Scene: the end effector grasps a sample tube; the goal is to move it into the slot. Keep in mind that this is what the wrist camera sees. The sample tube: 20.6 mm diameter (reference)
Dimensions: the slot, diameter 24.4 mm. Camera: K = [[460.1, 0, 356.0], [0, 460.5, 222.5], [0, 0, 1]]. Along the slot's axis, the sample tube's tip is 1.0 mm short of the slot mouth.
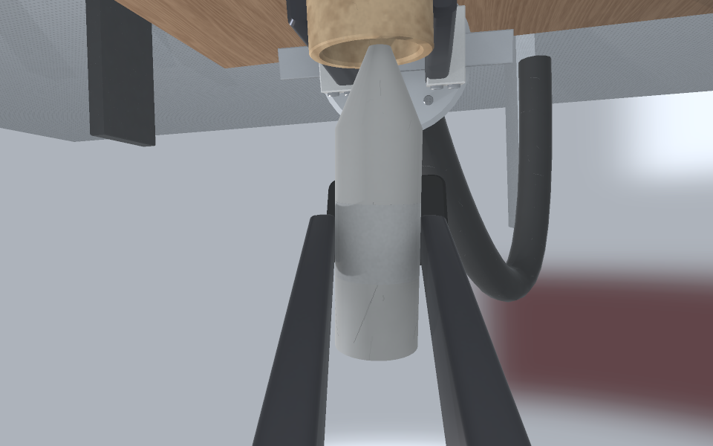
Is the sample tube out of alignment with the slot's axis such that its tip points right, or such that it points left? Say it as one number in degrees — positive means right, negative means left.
3

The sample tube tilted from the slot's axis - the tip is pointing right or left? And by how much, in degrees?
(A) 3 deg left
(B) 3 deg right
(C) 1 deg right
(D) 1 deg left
B

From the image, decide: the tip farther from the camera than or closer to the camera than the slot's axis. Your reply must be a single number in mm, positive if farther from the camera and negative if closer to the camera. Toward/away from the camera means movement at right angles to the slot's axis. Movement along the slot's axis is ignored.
-9.6

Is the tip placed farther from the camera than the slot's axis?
no

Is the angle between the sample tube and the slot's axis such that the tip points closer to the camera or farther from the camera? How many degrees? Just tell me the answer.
closer, 1 deg
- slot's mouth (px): (371, 54)
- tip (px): (379, 47)
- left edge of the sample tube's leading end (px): (368, 47)
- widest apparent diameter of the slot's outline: 97 px
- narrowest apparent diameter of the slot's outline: 26 px
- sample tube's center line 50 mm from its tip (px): (377, 260)
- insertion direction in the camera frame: [-0.04, -0.99, -0.10]
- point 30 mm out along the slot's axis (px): (375, 174)
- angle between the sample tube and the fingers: 59 deg
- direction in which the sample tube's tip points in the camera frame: [0.01, -0.99, -0.12]
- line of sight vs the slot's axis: 76 deg
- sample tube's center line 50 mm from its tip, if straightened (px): (387, 261)
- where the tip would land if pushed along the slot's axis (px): (379, 42)
